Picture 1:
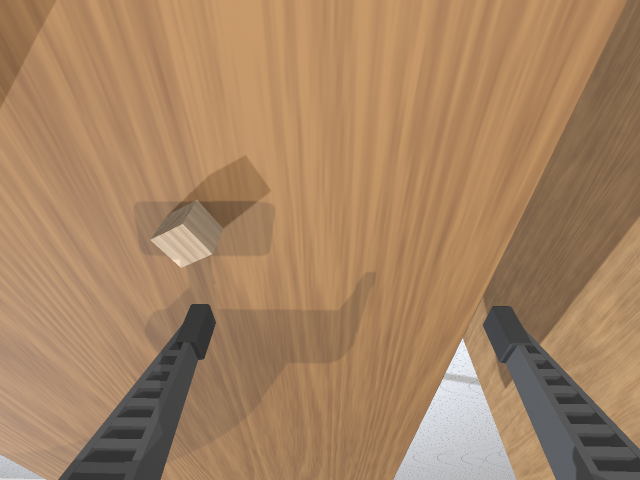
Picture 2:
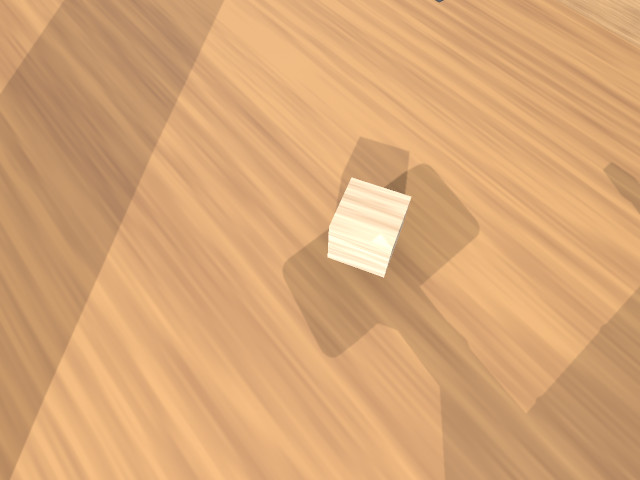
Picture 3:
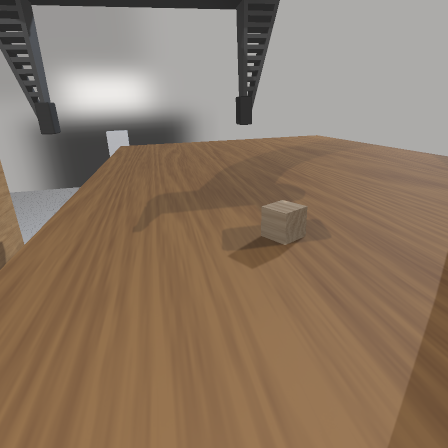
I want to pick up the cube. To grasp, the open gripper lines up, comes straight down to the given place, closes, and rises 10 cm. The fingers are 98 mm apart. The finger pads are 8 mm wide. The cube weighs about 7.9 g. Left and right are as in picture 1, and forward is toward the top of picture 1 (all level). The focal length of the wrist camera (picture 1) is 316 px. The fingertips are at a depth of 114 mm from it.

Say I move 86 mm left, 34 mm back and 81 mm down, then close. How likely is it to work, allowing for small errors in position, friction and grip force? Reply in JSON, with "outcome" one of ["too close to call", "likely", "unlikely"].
{"outcome": "unlikely"}
